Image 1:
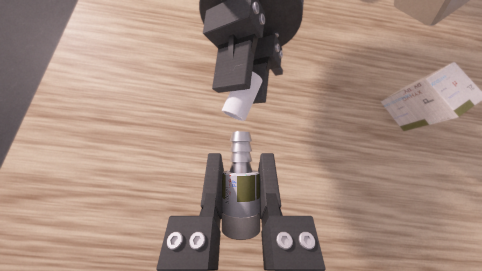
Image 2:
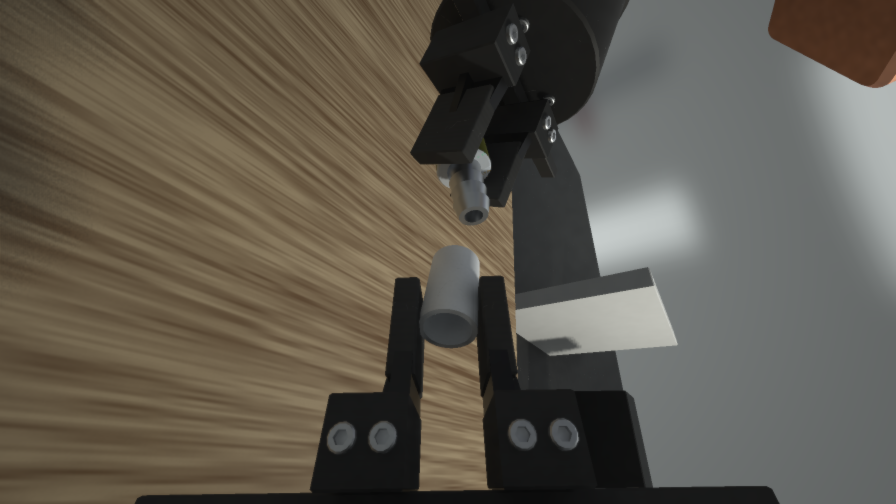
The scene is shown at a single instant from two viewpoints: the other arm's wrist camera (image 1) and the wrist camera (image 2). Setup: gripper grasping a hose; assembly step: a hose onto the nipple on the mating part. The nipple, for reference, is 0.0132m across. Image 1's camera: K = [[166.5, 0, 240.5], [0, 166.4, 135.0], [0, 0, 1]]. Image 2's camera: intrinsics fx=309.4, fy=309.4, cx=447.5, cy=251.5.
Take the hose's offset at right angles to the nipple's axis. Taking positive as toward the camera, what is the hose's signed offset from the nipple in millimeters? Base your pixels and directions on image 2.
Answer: -9.4 mm
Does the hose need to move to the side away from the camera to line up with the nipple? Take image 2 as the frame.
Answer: No
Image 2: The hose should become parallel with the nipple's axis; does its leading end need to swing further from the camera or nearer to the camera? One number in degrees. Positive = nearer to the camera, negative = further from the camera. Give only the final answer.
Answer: 22
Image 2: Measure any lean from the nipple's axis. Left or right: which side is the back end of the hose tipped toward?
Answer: Left
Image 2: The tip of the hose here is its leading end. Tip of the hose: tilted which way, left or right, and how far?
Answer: 9° to the right
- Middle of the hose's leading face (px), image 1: (233, 116)
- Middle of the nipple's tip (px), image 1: (241, 132)
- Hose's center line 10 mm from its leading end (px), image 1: (239, 102)
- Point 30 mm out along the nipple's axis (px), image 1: (241, 82)
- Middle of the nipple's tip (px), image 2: (473, 216)
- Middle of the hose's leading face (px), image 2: (455, 263)
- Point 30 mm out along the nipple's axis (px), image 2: (490, 295)
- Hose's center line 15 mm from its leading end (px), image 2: (452, 293)
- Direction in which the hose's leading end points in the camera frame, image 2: [0.10, -0.60, 0.80]
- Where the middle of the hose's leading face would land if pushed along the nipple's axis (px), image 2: (451, 236)
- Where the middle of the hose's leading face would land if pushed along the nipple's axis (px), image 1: (233, 134)
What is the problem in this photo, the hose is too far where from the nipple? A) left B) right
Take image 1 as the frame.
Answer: A
